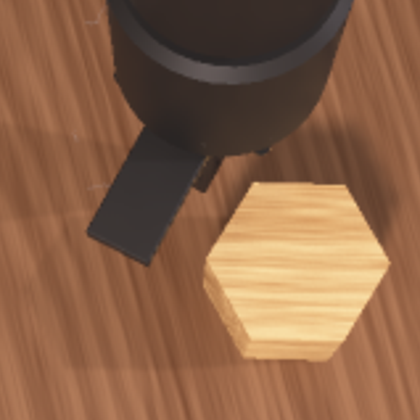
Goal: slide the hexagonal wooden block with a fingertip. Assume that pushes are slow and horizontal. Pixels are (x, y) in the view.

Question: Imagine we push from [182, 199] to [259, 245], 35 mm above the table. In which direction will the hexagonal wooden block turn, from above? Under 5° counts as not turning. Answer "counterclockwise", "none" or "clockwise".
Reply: none
